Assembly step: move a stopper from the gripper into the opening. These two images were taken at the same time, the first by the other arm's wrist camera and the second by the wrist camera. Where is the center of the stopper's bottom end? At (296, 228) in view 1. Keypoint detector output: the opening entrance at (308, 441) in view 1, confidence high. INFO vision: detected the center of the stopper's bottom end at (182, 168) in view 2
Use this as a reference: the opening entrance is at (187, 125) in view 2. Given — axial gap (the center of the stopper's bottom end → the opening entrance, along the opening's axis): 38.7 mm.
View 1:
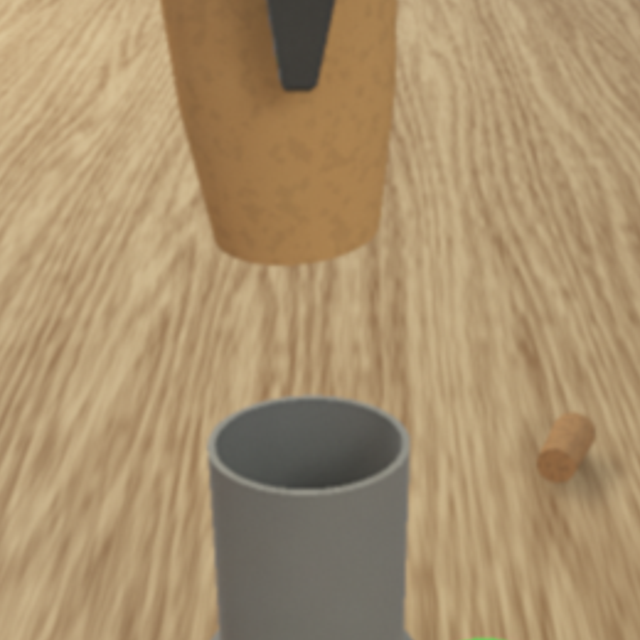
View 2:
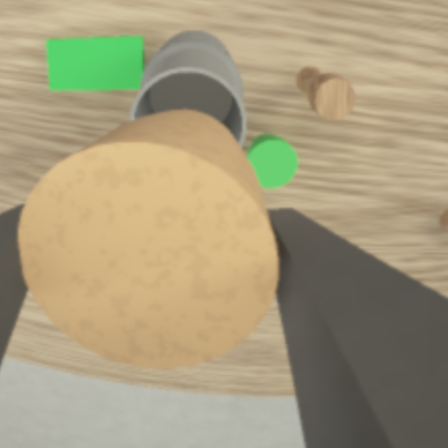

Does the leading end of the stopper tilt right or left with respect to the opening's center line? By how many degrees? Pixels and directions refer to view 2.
Right, 5°
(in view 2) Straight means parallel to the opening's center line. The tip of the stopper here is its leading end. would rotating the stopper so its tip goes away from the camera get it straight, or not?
no
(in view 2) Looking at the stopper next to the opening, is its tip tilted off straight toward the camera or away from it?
Its tip is tilted off away from the camera.
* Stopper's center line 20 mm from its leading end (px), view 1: (286, 103)
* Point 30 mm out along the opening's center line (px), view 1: (305, 279)
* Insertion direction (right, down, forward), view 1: [0.06, 0.85, 0.52]
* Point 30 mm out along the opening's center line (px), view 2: (184, 160)
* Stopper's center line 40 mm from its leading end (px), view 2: (147, 256)
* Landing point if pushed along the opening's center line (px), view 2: (187, 121)
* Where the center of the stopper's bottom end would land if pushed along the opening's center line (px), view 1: (300, 442)
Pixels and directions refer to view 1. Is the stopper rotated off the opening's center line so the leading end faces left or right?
Right
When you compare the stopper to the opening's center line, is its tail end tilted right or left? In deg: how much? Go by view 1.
Left, 3°
